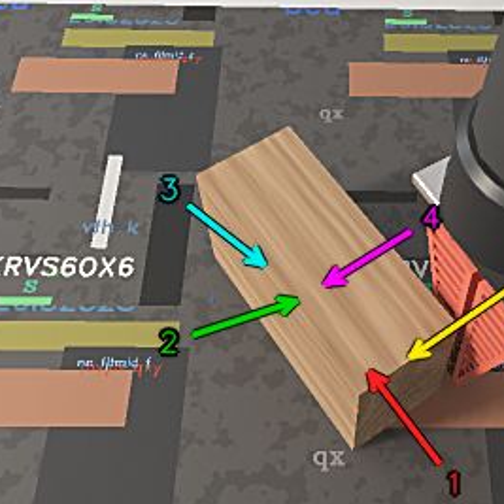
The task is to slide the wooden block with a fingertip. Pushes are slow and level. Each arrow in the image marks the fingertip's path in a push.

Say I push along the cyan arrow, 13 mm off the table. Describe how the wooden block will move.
It slides along with almost no turn.
